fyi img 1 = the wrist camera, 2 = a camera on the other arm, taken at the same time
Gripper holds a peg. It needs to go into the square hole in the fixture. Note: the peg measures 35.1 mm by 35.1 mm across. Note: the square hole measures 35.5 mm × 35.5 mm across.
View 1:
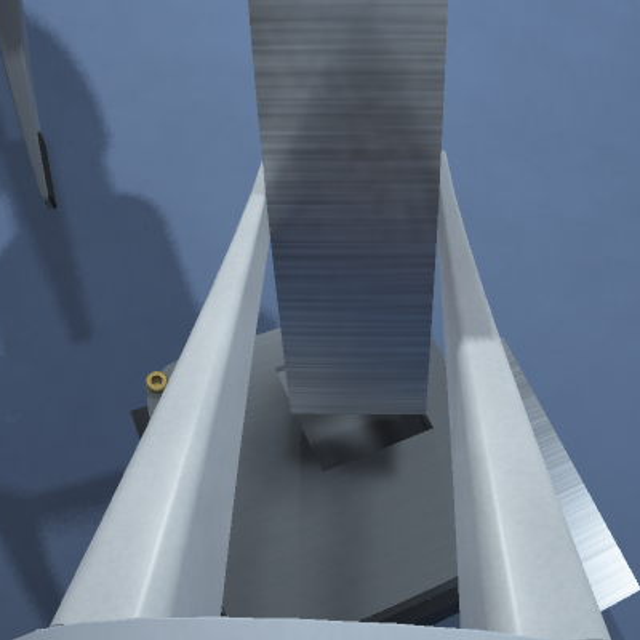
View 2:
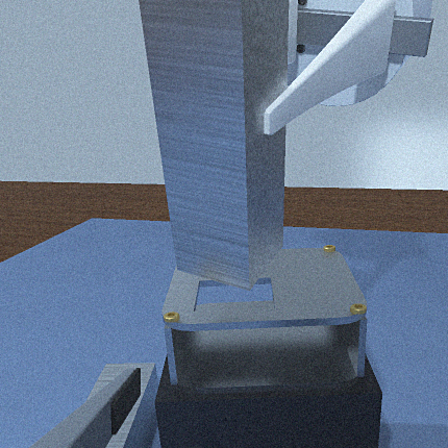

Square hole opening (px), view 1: [353, 398]
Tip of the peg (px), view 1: [359, 365]
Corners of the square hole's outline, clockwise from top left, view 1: [274, 367], [381, 331], [433, 427], [322, 472]
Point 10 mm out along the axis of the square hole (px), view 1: [357, 384]
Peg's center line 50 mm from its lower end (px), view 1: [356, 222]
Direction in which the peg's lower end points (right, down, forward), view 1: [0.01, 0.83, 0.56]
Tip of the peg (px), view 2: [231, 257]
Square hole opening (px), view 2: [234, 293]
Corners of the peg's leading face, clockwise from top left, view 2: [215, 229], [282, 246], [249, 291], [177, 269]
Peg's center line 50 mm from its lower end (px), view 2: [225, 152]
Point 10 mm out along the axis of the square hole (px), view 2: [233, 273]
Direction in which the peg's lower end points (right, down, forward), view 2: [0.03, 0.74, 0.67]
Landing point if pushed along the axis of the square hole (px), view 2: [233, 295]
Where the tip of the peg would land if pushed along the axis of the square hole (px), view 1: [352, 392]
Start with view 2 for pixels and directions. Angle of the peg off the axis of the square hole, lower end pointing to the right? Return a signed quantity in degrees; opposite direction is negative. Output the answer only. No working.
0
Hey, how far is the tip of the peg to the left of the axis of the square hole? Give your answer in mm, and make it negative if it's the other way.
0.6
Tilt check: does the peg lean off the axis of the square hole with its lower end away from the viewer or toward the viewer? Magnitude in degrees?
Away, 17°
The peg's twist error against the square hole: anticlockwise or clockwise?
The twist error is clockwise.
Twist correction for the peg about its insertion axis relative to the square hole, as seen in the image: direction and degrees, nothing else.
counterclockwise 27°
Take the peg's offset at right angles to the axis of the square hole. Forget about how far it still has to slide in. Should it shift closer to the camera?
No
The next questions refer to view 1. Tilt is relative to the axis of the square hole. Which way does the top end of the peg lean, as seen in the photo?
Left
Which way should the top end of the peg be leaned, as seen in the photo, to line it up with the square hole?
Right
